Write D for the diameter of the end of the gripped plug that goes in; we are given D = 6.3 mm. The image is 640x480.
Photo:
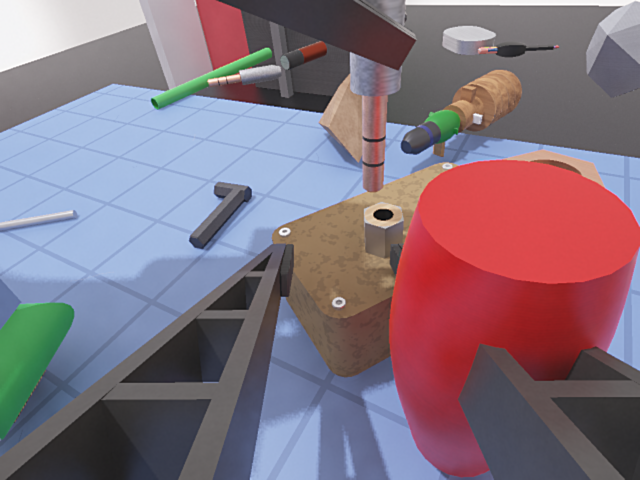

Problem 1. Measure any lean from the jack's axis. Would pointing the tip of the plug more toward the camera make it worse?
Yes
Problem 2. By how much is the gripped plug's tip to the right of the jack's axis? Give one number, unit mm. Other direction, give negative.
-3.2
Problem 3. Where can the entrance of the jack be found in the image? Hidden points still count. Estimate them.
(383, 214)
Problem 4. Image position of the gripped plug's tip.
(372, 188)
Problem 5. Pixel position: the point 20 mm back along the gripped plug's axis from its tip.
(374, 125)
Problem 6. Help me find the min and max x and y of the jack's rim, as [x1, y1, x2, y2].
[372, 208, 393, 221]
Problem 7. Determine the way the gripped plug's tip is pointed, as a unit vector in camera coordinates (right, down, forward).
[0.06, 0.77, 0.63]
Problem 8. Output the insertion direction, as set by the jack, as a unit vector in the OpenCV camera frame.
[0.09, 0.75, 0.65]
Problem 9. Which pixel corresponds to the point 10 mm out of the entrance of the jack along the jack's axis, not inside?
(383, 188)
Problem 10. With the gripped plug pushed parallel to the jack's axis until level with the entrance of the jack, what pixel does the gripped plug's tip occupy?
(373, 214)
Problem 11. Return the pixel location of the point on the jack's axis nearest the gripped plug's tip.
(383, 188)
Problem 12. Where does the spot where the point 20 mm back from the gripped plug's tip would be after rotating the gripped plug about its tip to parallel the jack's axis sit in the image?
(372, 126)
